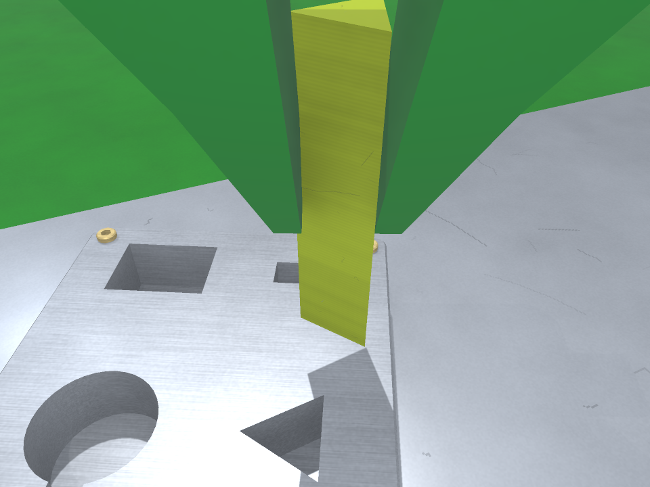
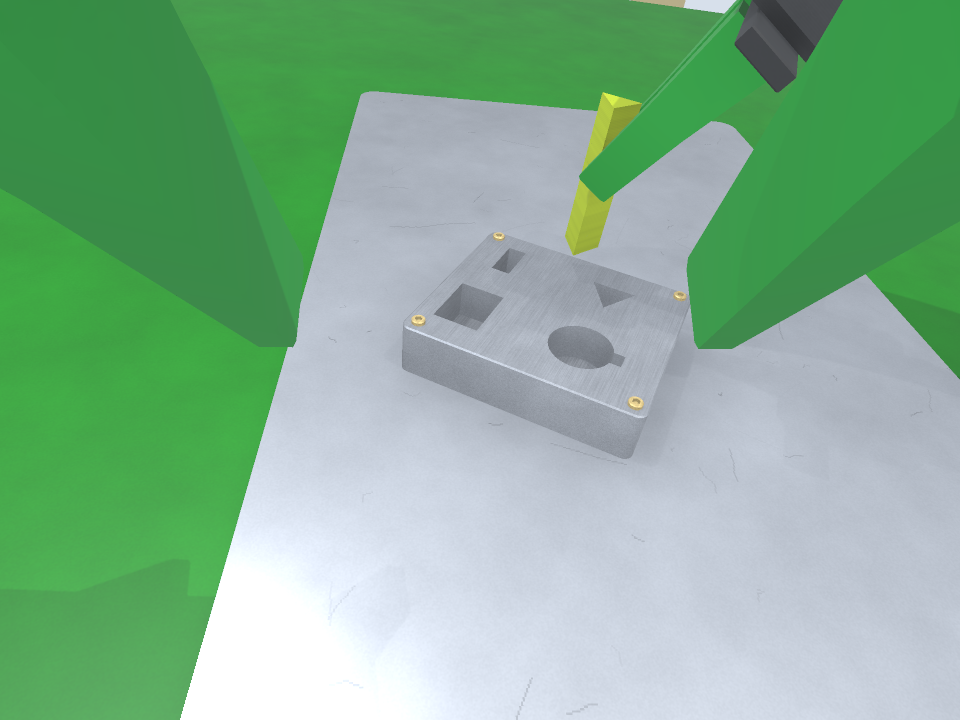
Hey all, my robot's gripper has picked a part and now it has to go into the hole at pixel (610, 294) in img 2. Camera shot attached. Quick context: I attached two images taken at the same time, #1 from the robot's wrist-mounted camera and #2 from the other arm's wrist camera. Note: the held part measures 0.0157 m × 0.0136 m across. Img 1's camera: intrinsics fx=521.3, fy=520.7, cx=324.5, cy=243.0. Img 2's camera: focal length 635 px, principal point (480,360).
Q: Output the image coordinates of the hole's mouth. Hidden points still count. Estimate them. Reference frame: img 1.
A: (293,433)

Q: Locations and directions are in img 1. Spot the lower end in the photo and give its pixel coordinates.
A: (342,317)

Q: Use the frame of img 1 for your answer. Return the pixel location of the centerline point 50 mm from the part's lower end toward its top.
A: (350,106)

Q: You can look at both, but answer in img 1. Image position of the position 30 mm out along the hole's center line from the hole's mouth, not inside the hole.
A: (288,335)

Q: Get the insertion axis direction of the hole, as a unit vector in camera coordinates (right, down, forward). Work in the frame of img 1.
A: [-0.01, 0.78, 0.63]

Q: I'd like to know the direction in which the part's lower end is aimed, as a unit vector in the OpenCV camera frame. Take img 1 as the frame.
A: [0.00, 0.75, 0.66]

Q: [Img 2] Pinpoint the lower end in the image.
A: (578,246)

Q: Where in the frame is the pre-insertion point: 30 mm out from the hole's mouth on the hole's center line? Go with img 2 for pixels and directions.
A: (627,234)

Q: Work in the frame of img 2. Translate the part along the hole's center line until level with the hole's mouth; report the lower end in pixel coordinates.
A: (572,270)

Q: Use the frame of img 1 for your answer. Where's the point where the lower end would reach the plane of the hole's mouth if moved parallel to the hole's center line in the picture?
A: (340,355)

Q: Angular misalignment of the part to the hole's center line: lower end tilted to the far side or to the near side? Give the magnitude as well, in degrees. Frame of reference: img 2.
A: 0°

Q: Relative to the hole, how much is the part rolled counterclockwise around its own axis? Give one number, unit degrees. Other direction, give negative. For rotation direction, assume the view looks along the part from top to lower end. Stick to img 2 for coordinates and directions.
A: 3

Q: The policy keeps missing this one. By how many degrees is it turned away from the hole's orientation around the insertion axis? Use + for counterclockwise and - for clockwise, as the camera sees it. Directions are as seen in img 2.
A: 3°

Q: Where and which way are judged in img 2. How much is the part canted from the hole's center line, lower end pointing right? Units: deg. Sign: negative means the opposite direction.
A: -2

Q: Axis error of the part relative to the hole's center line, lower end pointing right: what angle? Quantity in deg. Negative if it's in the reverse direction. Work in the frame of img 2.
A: -2

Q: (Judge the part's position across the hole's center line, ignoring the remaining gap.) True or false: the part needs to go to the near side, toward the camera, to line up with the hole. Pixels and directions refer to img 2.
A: True

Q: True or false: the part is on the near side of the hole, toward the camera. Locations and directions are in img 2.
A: False
